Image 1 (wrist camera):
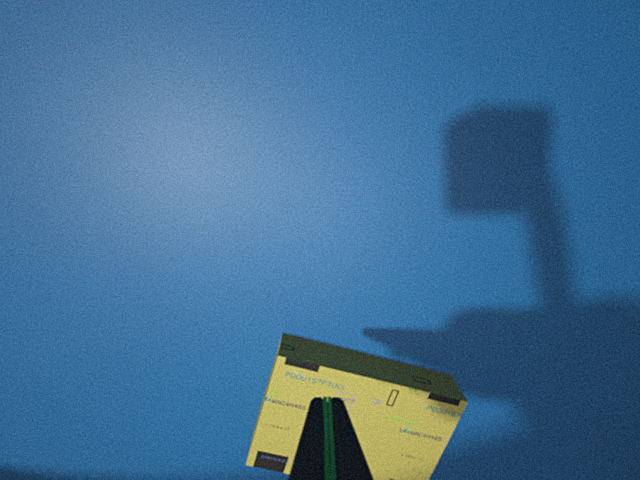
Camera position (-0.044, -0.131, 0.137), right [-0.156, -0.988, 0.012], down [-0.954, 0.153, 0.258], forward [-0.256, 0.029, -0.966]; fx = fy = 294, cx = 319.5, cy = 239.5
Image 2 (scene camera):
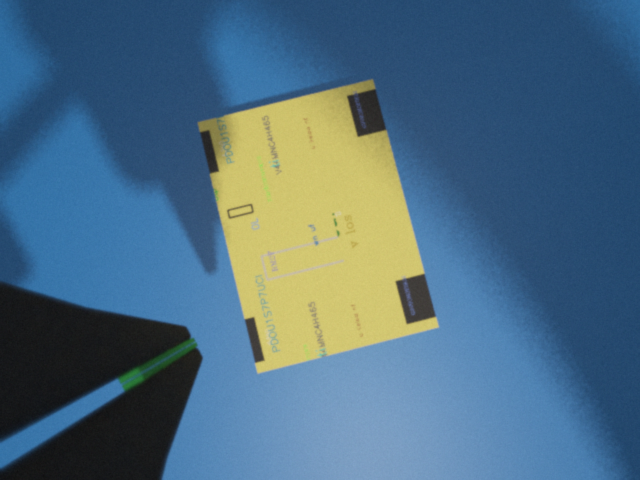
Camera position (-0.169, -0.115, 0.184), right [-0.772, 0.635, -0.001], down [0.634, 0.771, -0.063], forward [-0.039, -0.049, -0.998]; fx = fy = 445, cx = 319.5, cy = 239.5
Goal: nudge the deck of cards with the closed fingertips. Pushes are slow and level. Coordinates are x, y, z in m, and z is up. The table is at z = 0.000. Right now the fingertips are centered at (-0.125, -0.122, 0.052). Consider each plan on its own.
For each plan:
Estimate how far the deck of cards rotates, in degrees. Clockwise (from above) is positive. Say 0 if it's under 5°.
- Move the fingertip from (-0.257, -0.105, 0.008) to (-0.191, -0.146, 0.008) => -26
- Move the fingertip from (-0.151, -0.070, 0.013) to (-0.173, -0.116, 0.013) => 0
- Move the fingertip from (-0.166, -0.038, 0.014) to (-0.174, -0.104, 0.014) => 0
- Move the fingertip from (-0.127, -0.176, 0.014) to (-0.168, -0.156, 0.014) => 9
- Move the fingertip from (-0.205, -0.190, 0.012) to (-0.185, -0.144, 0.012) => 0
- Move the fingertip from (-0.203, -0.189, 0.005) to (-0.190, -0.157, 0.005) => 0
